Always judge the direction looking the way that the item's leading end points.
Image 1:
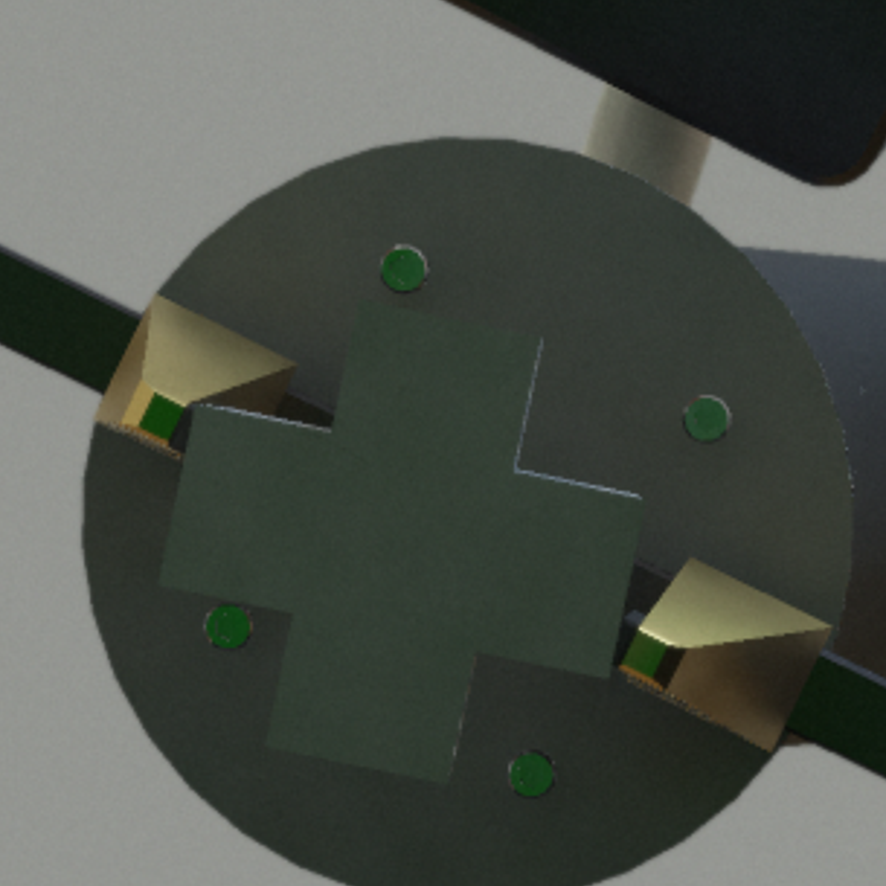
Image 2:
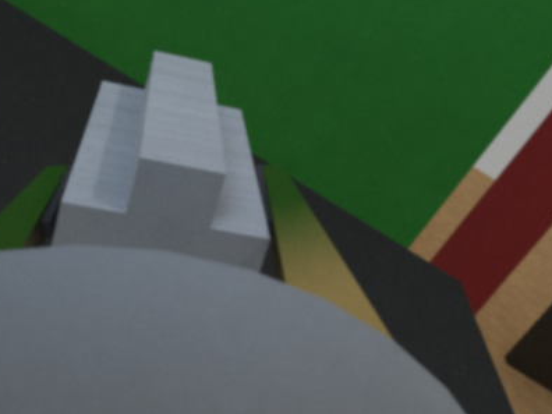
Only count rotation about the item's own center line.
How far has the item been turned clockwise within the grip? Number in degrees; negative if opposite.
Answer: 14
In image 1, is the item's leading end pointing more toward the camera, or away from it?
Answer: toward
